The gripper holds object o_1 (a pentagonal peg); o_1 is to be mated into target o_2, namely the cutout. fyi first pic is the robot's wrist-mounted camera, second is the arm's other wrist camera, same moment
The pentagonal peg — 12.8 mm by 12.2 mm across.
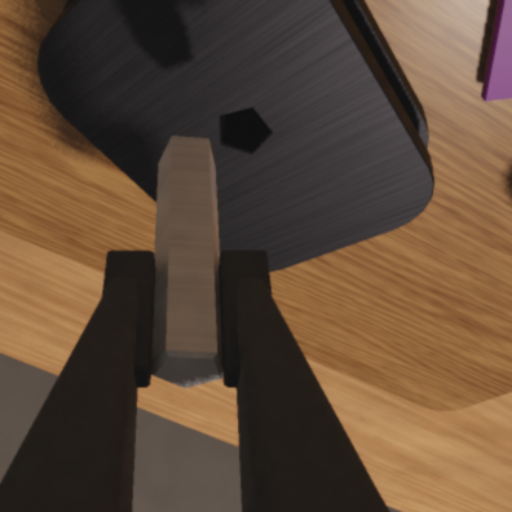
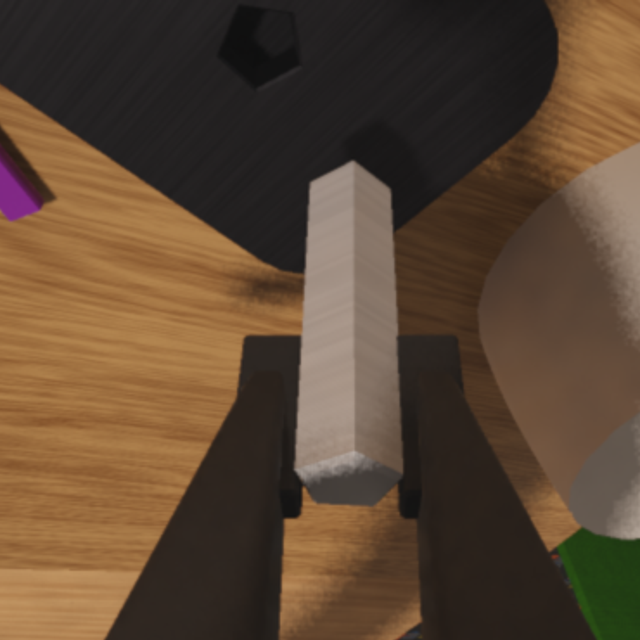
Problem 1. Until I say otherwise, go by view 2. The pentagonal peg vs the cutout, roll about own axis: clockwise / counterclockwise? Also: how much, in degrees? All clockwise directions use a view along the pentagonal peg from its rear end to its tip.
clockwise, 29°
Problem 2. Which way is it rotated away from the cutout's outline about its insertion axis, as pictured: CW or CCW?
CW
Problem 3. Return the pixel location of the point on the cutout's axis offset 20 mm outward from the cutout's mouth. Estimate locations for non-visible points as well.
(275, 110)
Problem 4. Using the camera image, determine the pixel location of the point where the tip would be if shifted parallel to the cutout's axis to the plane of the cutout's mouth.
(324, 108)
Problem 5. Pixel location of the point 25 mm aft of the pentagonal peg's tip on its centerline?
(349, 305)
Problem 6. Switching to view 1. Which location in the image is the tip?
(188, 155)
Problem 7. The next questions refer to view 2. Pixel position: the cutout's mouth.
(262, 48)
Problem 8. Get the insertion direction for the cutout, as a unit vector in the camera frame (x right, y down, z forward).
[-0.18, -0.78, 0.60]
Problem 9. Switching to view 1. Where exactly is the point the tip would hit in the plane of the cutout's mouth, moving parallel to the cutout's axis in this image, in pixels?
(206, 87)
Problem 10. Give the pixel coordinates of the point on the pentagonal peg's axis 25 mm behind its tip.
(188, 238)
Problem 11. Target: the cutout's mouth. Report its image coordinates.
(243, 131)
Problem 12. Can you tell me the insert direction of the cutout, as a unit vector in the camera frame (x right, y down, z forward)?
[0.18, -0.81, 0.56]
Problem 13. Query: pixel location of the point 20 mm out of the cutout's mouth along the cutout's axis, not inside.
(233, 182)
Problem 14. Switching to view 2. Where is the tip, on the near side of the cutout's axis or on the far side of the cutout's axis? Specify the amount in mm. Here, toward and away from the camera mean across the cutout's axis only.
far side, 13.6 mm
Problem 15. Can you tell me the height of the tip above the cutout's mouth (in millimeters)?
26.3 mm
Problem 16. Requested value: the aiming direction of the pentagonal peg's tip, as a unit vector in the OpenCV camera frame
[0.00, -0.81, 0.59]
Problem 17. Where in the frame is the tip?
(349, 193)
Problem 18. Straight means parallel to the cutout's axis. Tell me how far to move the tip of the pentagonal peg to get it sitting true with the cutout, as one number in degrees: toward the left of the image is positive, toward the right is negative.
10°
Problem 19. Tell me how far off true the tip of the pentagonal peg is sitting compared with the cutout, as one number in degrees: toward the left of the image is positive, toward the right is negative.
-10°
